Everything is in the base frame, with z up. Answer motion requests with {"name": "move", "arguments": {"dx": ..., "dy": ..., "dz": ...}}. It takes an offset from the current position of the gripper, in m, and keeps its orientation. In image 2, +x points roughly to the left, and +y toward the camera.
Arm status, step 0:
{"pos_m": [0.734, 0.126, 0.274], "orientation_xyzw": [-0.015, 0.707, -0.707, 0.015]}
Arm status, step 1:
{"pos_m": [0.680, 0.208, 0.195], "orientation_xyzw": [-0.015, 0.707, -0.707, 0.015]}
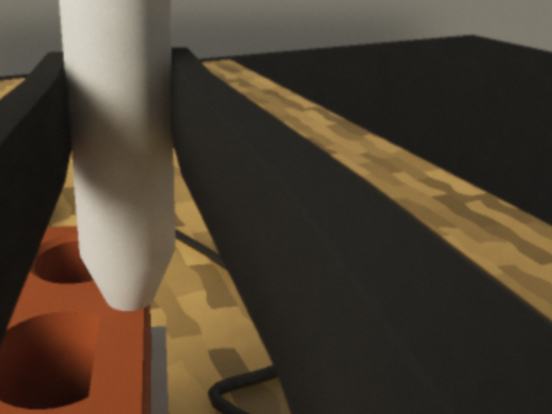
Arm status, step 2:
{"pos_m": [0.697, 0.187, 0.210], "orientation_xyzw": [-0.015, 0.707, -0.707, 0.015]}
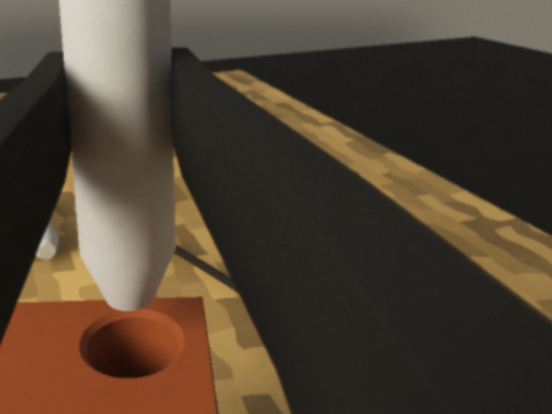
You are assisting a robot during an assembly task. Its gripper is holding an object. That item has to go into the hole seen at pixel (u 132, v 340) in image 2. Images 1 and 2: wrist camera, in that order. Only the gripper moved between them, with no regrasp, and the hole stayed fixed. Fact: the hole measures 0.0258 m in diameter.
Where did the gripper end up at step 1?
[0.680, 0.208, 0.195]
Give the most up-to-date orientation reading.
[-0.015, 0.707, -0.707, 0.015]
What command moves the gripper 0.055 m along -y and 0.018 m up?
{"name": "move", "arguments": {"dx": 0.000, "dy": -0.055, "dz": 0.018}}
